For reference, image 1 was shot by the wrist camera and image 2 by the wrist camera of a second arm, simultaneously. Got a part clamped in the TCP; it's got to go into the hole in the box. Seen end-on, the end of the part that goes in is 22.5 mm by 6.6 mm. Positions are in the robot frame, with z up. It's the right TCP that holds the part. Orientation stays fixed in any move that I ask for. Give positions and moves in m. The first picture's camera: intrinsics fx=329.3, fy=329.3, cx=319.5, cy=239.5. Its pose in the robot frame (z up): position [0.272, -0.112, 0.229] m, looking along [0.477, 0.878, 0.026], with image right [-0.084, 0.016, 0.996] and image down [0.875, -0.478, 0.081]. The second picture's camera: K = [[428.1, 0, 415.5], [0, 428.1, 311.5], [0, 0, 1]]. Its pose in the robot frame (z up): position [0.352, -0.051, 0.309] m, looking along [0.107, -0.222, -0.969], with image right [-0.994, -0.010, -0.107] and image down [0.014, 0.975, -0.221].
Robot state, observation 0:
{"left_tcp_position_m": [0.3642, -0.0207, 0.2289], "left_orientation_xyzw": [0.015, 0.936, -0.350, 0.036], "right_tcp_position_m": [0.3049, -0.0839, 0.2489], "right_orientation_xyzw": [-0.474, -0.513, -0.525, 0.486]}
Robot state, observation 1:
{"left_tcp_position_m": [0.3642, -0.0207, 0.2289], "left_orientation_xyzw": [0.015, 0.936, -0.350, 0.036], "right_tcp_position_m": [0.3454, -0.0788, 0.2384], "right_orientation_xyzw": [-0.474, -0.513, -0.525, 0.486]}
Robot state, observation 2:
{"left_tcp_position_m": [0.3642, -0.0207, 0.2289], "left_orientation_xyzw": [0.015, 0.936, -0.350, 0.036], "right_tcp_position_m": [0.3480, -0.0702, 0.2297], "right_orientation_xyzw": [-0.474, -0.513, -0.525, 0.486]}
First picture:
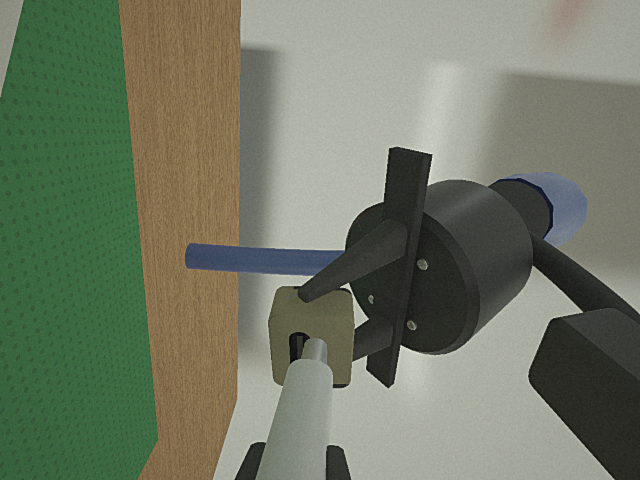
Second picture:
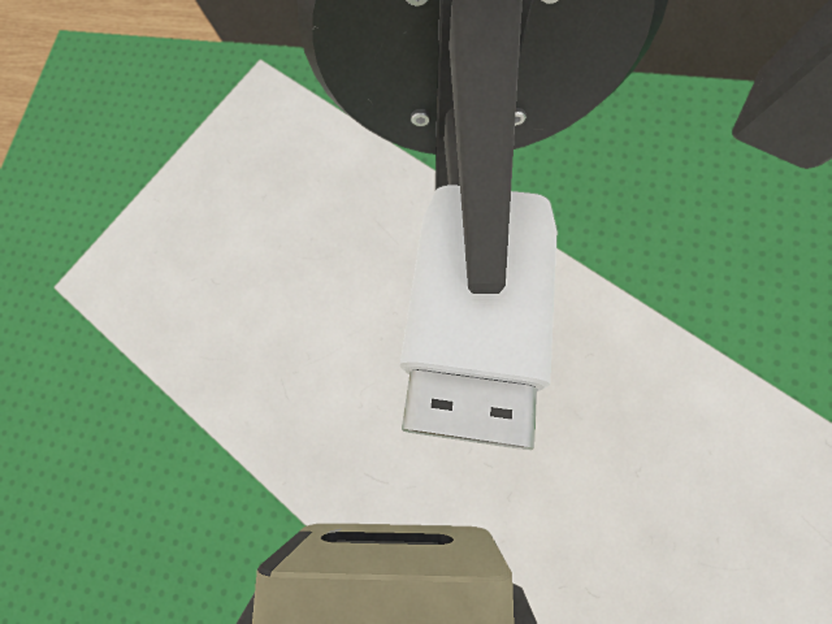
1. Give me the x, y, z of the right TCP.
[0.3480, -0.0702, 0.2297]

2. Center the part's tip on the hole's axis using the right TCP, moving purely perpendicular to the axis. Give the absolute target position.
[0.3621, -0.0701, 0.2243]

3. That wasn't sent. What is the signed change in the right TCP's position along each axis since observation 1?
[0.0026, 0.0086, -0.0087]
